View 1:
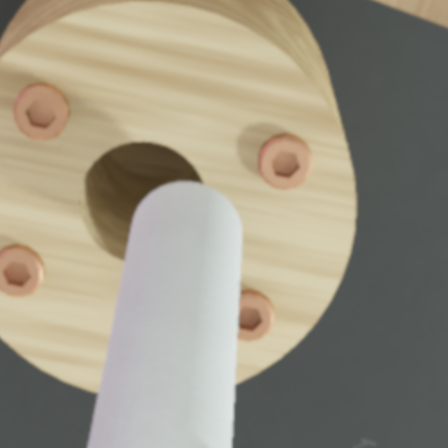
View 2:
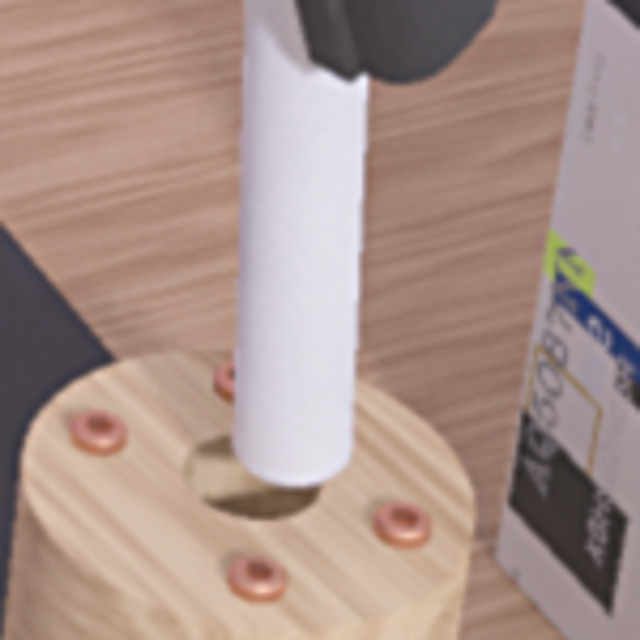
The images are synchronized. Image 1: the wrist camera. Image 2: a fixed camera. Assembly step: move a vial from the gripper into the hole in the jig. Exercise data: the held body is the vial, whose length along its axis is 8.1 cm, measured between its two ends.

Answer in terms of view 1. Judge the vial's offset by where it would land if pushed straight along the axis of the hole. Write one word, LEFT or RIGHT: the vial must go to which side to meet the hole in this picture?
LEFT
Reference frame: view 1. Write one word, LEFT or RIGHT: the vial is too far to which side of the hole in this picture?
RIGHT
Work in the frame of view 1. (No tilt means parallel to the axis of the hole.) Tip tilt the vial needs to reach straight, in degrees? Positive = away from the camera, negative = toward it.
+5°
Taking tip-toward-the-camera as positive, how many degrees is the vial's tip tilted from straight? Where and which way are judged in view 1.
5 degrees
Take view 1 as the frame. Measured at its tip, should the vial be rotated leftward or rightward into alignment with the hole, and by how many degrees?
Leftward, 2°
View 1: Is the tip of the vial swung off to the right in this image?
Yes.
